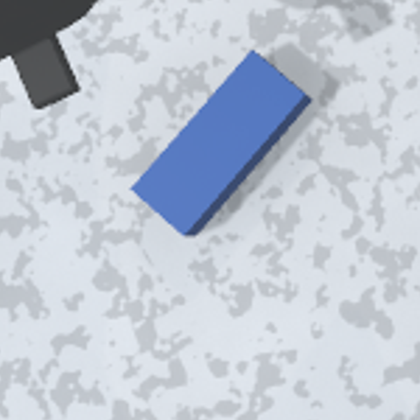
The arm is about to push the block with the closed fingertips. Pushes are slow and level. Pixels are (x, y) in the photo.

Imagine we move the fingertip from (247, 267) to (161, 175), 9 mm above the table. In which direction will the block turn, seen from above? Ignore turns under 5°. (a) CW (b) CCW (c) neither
a
